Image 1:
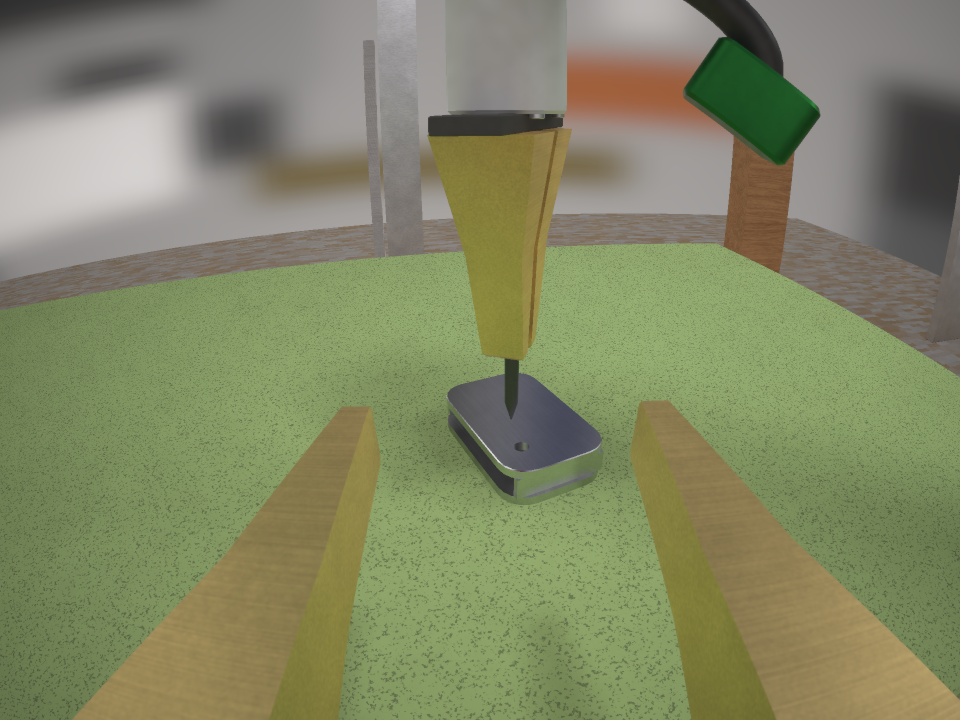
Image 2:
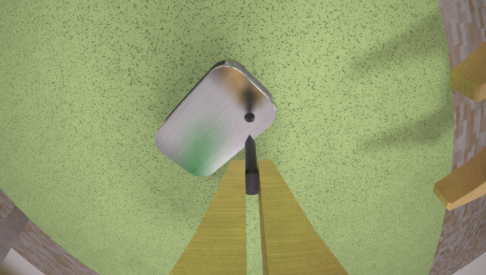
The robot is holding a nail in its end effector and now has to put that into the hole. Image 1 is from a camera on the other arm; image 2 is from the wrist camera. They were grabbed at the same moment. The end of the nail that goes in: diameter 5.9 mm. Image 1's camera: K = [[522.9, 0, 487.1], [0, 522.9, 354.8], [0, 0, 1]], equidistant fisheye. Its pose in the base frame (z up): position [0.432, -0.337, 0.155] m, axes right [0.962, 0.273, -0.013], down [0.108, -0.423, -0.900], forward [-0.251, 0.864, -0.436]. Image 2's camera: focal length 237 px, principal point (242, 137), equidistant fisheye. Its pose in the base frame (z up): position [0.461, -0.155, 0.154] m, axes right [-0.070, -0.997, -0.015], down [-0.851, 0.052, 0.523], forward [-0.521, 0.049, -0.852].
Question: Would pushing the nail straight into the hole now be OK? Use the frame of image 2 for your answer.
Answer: No. Shift the nail 4.9 mm closer to the camera. Then slide it straight in.
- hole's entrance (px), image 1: (521, 446)
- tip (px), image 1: (511, 418)
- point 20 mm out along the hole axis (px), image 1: (522, 408)
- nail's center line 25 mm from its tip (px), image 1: (511, 367)
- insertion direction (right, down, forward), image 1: [0.01, 0.90, 0.44]
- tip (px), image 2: (249, 135)
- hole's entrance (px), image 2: (249, 117)
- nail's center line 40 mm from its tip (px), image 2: (251, 180)
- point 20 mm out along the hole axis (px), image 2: (249, 133)
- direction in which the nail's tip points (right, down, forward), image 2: [0.00, -0.52, 0.86]
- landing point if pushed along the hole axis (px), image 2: (249, 124)
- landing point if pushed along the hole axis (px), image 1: (510, 444)
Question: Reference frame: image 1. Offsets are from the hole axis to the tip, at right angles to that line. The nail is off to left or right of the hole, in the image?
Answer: Left
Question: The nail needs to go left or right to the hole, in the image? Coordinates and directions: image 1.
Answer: Right
